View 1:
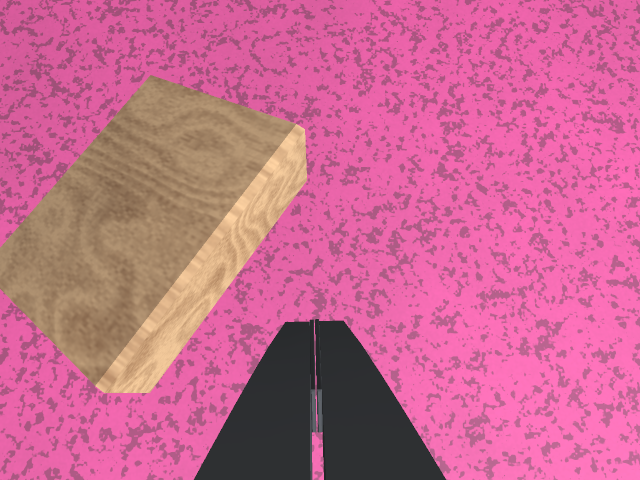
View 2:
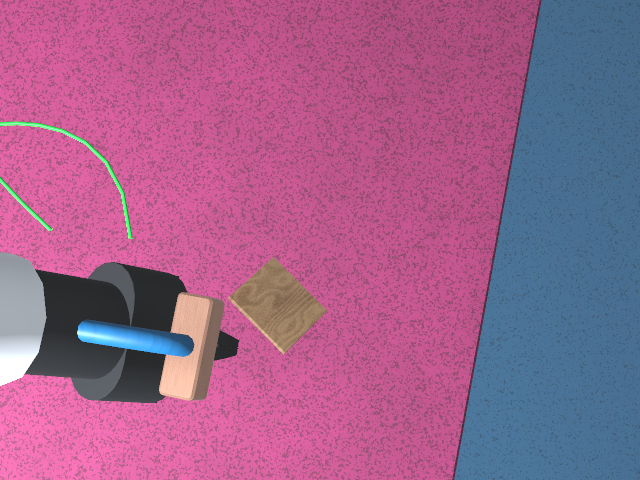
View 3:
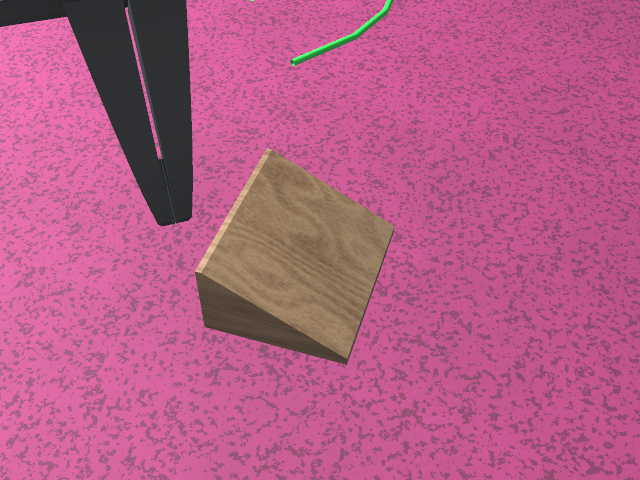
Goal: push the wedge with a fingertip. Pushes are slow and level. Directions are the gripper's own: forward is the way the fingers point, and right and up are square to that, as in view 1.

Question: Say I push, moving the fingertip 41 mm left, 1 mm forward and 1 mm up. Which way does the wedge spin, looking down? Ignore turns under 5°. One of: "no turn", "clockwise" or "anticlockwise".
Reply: clockwise

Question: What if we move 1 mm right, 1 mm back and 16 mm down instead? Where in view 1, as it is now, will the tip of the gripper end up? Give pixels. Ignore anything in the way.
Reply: [320, 405]

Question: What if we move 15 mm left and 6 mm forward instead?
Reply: [245, 323]
